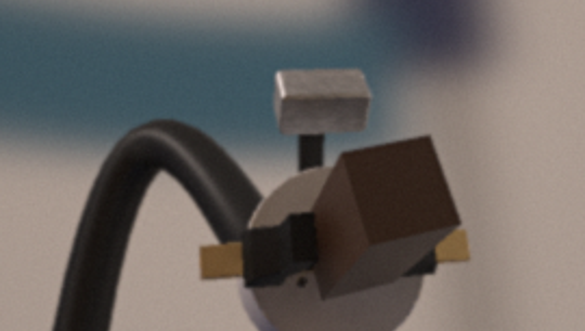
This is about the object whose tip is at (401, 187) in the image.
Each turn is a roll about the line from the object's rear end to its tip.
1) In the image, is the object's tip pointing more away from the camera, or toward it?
Toward
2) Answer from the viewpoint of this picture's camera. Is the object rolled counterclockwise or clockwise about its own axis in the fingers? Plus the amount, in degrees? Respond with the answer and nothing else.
Counterclockwise, 10°
